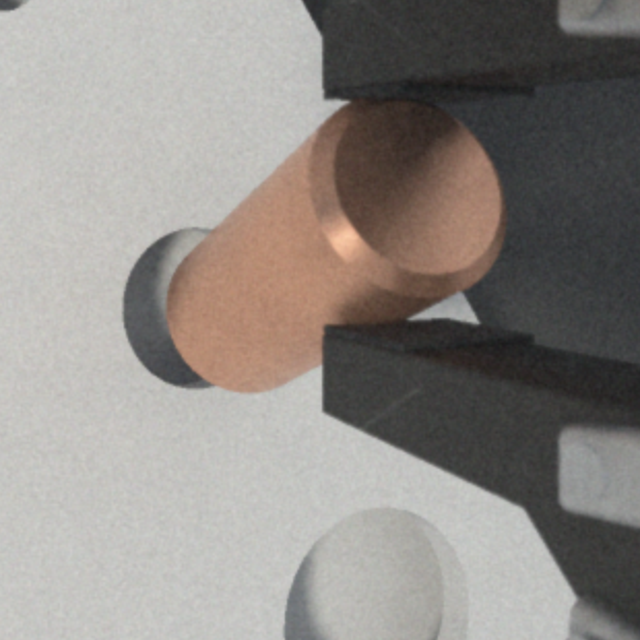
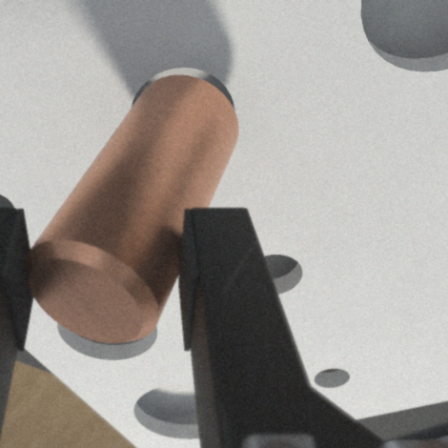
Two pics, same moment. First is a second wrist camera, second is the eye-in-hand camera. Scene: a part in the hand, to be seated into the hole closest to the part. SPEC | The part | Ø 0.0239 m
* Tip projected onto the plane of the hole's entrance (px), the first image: [217, 314]
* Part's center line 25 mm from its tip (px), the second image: [149, 188]
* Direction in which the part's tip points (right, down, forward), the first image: [-0.27, 0.37, 0.89]
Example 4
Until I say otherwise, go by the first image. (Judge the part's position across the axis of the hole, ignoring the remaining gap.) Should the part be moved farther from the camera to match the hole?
No
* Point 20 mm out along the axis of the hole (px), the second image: [181, 165]
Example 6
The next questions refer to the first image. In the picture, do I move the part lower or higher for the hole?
Move it higher in the picture.
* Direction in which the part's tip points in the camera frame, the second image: [0.37, -0.69, 0.62]
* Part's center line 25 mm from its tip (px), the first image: [305, 267]
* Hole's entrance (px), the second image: [182, 118]
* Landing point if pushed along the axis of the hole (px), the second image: [188, 105]
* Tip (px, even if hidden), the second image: [188, 120]
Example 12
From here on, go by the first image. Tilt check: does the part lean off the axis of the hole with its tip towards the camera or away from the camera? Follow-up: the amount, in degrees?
6° away
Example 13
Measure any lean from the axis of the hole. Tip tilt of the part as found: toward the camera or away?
As found, the tip is tilted 6° away from the camera.
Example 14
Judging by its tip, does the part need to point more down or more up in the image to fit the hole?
up
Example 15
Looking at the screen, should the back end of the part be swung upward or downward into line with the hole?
downward
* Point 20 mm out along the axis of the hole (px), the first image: [256, 313]
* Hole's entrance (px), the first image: [197, 307]
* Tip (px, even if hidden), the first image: [238, 316]
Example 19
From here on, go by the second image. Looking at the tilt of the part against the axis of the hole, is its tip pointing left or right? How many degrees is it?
18° right
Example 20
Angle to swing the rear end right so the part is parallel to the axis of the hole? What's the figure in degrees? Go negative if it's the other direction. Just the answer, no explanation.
+18
